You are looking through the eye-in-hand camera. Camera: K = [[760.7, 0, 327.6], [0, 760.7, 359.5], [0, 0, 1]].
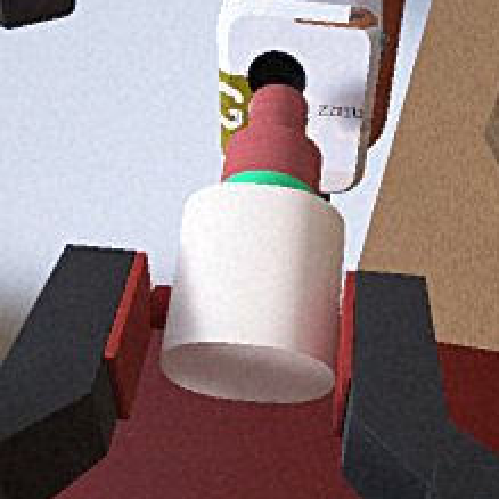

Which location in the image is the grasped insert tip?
[280, 103]
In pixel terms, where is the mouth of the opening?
[276, 79]
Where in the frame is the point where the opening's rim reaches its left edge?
[248, 73]
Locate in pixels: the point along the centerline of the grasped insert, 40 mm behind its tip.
[255, 316]
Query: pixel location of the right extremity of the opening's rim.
[304, 85]
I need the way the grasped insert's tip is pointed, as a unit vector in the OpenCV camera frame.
[0.07, -0.92, 0.39]
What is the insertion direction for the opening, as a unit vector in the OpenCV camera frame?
[0.05, -0.75, 0.66]
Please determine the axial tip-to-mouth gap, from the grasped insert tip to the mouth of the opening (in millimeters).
10.9 mm
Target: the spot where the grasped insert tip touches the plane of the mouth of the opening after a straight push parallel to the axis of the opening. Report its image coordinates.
[285, 71]
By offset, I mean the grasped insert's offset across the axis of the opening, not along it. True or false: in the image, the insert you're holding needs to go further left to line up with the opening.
True
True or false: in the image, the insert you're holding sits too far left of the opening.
False
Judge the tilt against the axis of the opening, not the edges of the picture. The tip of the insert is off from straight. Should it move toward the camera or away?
away
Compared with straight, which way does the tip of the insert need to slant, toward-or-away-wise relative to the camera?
Away from the camera
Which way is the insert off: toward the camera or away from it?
Toward the camera, 1.9 mm.
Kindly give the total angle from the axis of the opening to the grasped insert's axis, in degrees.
18 deg
